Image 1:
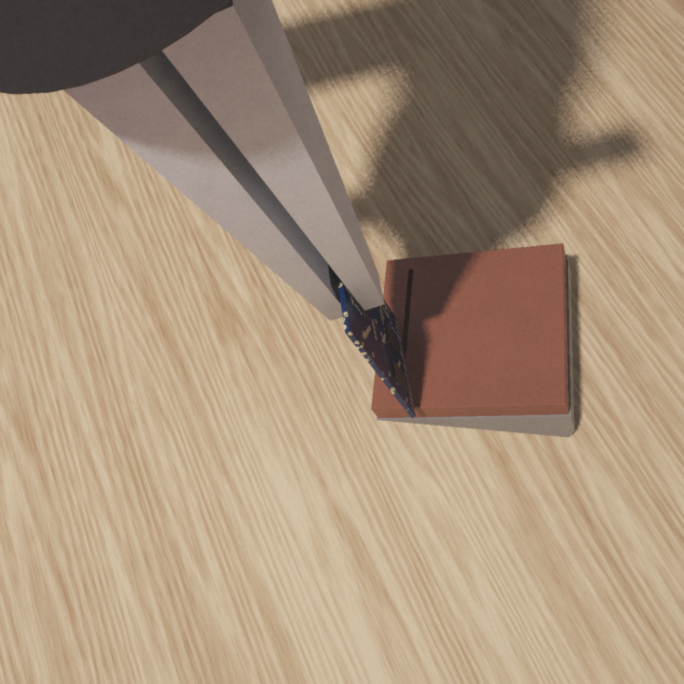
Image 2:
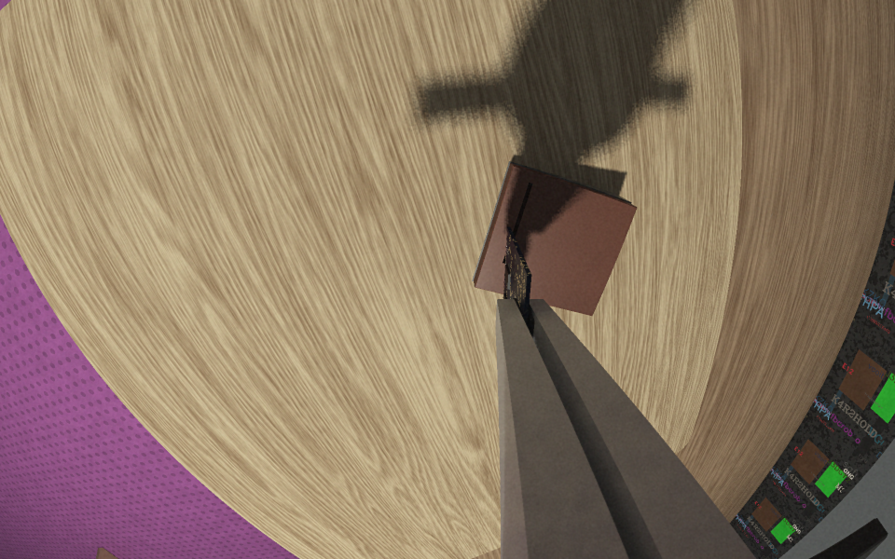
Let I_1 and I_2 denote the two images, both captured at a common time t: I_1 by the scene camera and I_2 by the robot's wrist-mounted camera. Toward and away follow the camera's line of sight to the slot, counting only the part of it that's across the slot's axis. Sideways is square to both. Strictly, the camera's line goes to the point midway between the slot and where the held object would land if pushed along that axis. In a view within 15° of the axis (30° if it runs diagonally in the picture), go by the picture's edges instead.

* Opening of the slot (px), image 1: (406, 316)
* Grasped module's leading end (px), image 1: (404, 367)
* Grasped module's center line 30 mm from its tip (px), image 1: (375, 326)
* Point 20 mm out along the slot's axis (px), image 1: (391, 288)
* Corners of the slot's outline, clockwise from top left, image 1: (408, 269), (413, 268), (405, 366), (399, 366)
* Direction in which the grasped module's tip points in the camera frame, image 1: [0.37, 0.46, 0.80]
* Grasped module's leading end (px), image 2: (506, 267)
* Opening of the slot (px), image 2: (517, 224)
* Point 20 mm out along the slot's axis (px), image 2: (525, 237)
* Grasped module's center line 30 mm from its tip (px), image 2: (513, 293)
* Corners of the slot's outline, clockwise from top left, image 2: (528, 182), (532, 183), (506, 263), (502, 262)
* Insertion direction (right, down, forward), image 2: [0.00, -0.40, 0.92]
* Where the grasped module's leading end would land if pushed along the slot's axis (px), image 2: (505, 266)
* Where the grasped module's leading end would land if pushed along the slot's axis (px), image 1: (405, 369)

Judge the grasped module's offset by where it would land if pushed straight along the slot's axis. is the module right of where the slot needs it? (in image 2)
no

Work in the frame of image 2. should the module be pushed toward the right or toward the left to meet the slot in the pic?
toward the right

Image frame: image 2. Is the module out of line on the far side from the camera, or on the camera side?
On the far side from the camera, 17.0 mm.

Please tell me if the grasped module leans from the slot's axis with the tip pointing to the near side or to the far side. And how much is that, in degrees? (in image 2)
Far side, 2°

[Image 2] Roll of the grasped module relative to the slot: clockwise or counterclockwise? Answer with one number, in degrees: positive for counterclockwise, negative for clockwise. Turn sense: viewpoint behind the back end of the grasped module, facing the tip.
15

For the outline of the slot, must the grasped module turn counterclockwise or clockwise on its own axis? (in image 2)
Clockwise

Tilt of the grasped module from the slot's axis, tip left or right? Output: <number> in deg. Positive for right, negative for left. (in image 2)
1
